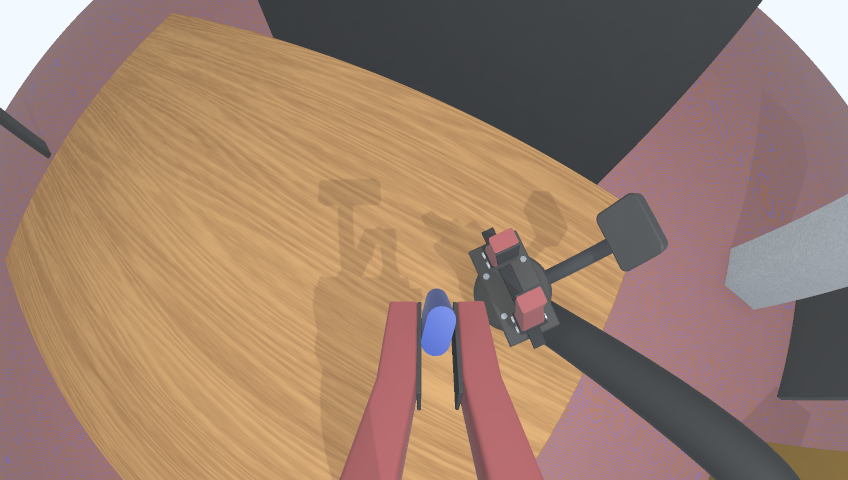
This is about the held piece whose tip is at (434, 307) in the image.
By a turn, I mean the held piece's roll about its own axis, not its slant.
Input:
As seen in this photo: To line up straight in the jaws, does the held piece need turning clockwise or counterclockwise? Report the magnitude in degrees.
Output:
14° counterclockwise
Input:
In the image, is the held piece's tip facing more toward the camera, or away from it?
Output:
Away
